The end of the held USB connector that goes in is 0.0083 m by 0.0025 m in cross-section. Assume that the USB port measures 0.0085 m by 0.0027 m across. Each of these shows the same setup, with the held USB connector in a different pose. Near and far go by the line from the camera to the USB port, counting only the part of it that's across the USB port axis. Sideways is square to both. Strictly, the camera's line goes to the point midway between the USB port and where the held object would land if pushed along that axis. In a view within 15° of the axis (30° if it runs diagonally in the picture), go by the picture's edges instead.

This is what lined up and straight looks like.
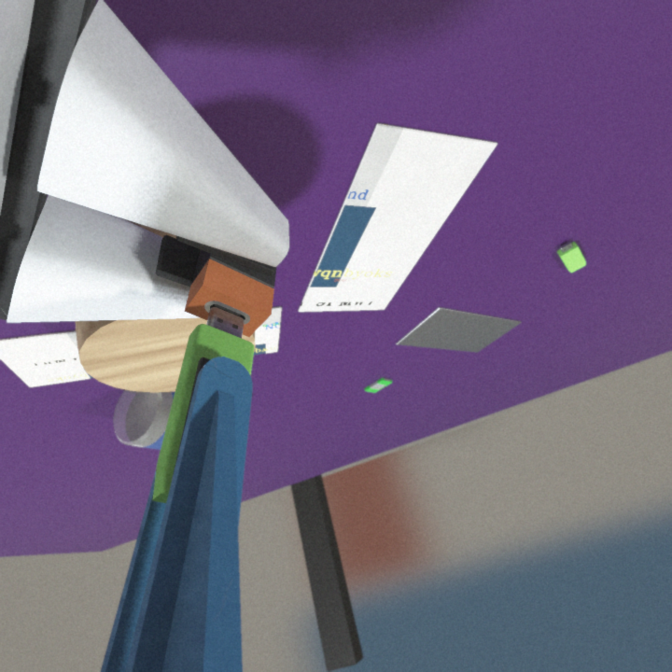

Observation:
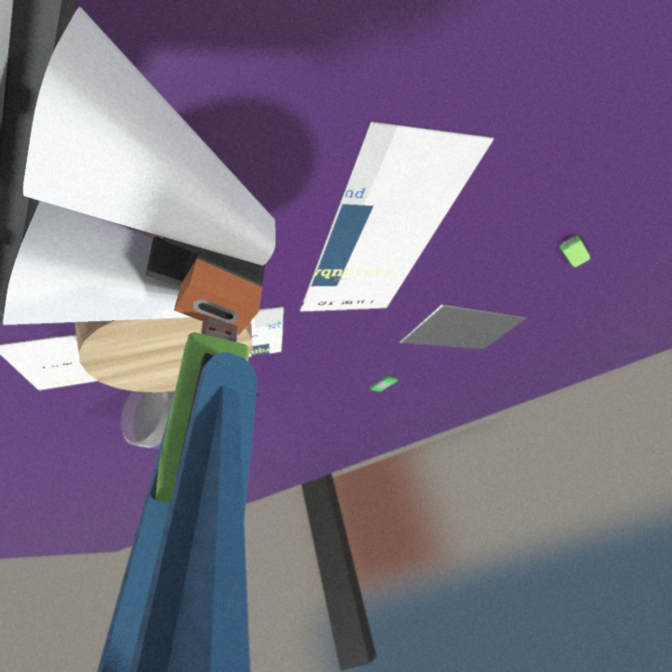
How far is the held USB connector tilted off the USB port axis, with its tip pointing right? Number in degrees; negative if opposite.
-1.9
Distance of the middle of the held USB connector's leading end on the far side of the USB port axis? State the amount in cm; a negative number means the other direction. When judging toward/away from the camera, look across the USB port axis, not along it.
+0.16
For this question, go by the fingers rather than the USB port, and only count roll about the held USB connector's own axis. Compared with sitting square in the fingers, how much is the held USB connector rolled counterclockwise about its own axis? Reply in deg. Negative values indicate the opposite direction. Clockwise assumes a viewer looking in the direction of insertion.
+11.9
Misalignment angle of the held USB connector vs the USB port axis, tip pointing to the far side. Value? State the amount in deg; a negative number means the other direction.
+8.0
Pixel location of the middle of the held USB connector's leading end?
(220, 324)
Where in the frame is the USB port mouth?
(216, 311)
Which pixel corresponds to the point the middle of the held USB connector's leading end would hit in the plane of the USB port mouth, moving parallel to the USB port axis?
(222, 316)

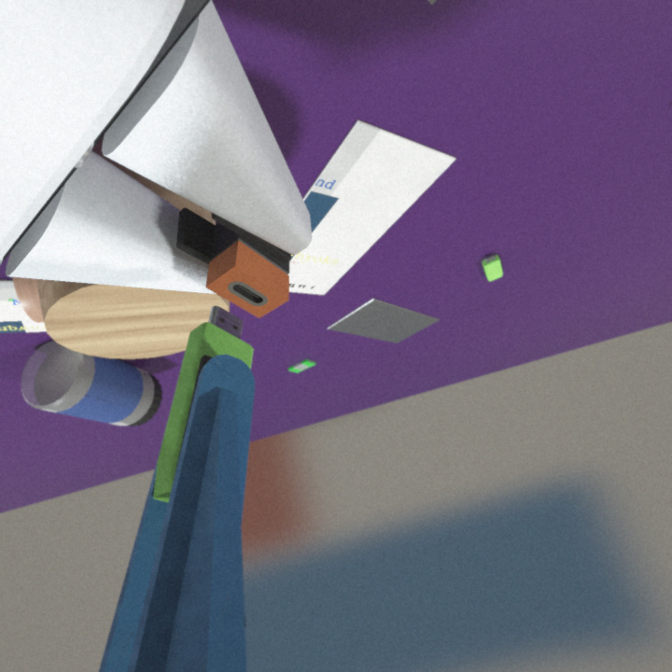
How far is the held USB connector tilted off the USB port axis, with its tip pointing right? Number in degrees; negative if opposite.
+3.0
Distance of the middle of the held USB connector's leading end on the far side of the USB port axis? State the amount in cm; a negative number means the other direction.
-0.02
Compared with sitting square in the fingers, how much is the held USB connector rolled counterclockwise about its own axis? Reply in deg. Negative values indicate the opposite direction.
-11.6
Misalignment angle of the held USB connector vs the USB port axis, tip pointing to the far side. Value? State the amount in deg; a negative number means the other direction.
+2.3
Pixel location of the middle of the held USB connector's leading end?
(227, 314)
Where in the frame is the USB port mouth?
(248, 294)
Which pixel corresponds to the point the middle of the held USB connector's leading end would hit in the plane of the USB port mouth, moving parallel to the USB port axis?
(230, 291)

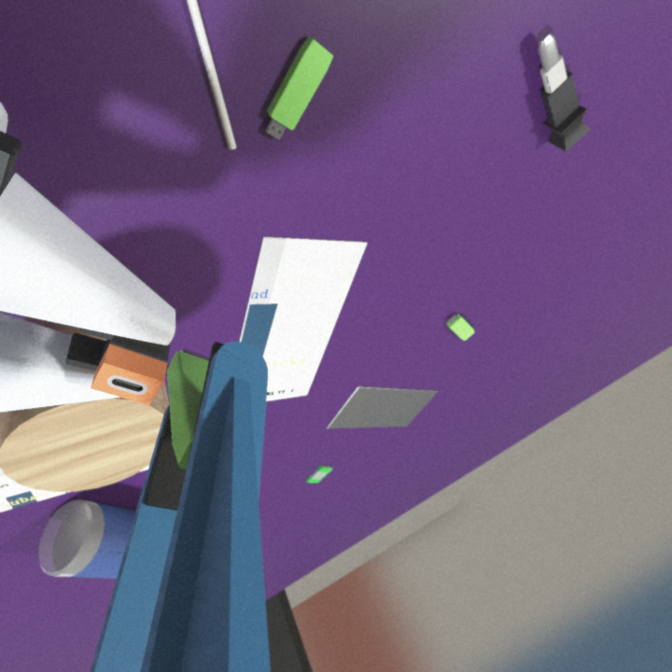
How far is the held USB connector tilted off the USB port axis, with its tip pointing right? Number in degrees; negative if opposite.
-5.1
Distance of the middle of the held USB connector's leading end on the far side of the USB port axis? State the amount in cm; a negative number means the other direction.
-2.39
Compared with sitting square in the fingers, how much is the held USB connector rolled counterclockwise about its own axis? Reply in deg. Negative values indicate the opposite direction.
-0.4
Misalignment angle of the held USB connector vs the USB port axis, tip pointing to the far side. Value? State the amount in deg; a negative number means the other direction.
+17.8
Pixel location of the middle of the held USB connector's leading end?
(196, 357)
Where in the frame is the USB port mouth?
(127, 385)
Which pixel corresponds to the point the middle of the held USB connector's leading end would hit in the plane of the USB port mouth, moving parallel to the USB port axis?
(198, 329)

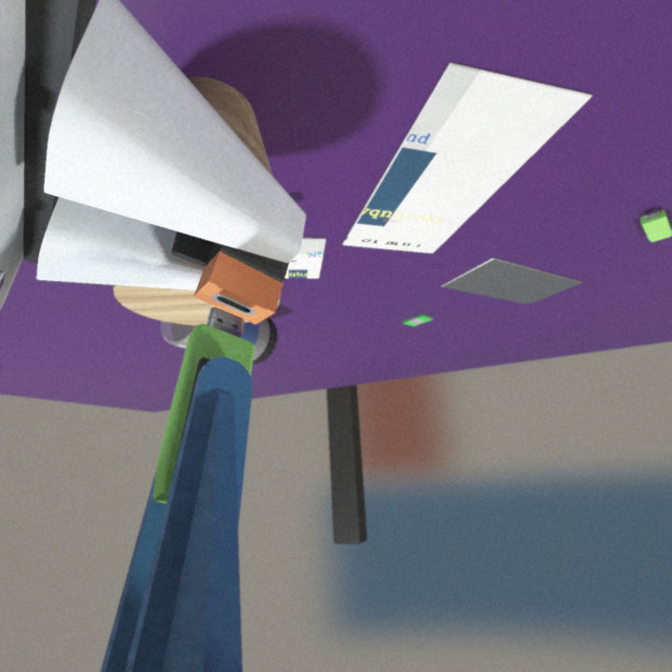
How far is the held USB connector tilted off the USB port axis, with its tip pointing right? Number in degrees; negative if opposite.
-6.0
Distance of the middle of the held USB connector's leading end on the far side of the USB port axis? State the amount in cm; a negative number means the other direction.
-0.15
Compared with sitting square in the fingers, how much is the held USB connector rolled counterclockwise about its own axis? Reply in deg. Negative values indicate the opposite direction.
0.0
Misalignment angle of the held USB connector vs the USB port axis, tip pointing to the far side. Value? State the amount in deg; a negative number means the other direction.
+16.1
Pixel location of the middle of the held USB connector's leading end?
(227, 314)
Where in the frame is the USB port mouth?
(233, 304)
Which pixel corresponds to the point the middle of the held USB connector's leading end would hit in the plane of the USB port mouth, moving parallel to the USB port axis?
(232, 301)

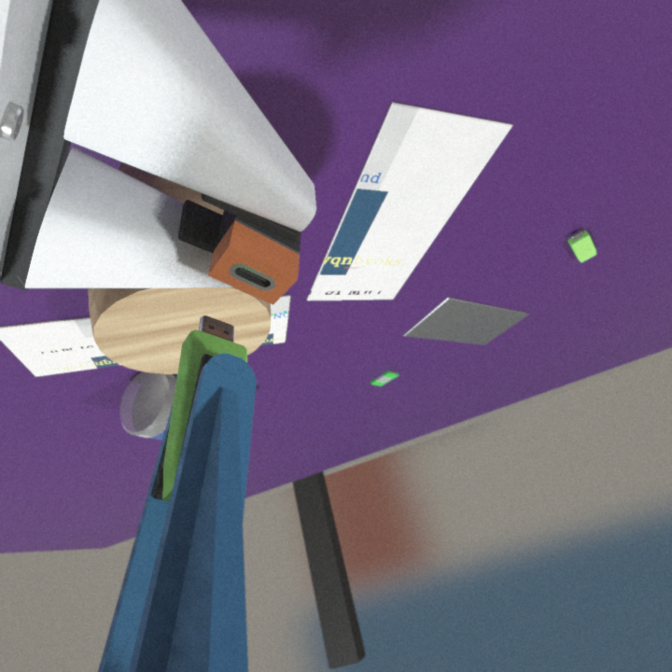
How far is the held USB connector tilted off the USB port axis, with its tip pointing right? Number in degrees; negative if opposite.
-5.0
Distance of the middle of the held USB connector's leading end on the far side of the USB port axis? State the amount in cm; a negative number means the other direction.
+1.21
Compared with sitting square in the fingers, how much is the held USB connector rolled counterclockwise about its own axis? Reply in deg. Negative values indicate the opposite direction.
-0.2
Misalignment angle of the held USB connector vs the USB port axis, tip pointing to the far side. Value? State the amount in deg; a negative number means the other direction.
+6.8
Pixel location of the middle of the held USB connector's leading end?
(217, 322)
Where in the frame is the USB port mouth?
(253, 277)
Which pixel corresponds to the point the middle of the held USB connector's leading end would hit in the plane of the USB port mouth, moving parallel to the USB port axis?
(220, 306)

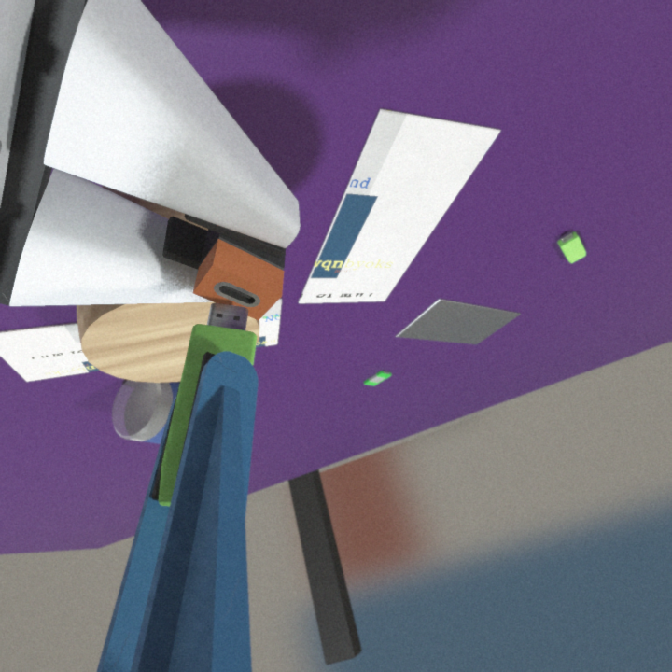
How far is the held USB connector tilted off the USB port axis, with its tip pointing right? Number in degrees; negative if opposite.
+0.3
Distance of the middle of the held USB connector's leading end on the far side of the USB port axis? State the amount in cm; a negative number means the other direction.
+0.19
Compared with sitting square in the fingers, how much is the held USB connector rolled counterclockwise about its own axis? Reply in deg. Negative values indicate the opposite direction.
+21.7
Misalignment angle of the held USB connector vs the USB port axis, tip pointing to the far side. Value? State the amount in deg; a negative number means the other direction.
-6.2
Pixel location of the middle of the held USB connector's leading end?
(230, 307)
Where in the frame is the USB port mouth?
(237, 294)
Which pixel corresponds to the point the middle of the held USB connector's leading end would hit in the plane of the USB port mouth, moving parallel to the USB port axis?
(231, 299)
